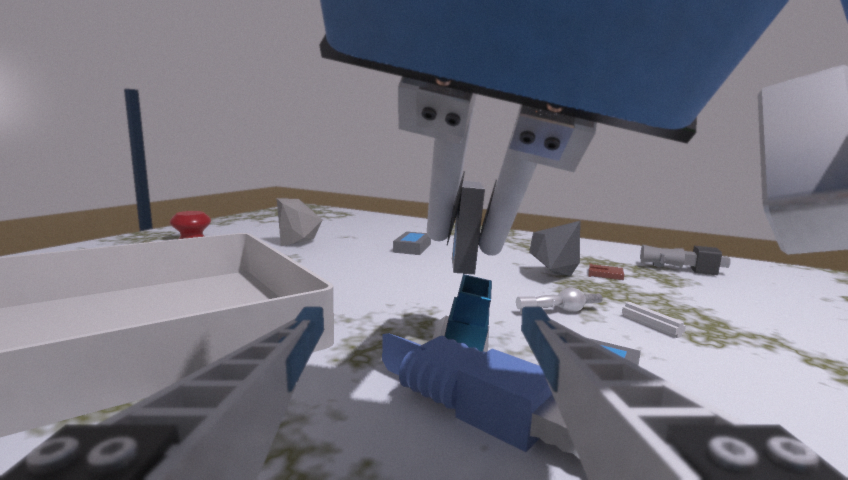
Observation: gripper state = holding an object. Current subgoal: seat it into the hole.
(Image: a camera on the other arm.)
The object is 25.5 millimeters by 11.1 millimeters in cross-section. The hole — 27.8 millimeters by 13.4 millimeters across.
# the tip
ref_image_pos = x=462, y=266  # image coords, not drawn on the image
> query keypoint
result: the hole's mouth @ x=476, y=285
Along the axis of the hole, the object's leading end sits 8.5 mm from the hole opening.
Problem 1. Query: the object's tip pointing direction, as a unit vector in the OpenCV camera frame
[-0.08, 0.97, 0.25]
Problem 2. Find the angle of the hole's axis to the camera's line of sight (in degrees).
71 deg
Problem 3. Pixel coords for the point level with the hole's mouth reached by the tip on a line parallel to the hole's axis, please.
x=459, y=281
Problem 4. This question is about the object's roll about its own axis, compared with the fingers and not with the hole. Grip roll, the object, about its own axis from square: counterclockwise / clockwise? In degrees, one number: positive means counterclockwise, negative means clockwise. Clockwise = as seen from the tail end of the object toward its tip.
+8
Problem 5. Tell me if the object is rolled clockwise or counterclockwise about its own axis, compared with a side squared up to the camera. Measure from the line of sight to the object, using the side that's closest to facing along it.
counterclockwise
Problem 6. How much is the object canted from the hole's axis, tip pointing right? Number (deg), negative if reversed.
+6
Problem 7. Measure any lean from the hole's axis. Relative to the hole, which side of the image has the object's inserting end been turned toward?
Right
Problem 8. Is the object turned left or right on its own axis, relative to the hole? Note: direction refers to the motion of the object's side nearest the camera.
right
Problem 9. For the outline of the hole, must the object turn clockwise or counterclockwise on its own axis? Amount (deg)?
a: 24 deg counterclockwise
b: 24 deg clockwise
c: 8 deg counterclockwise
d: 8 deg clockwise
d
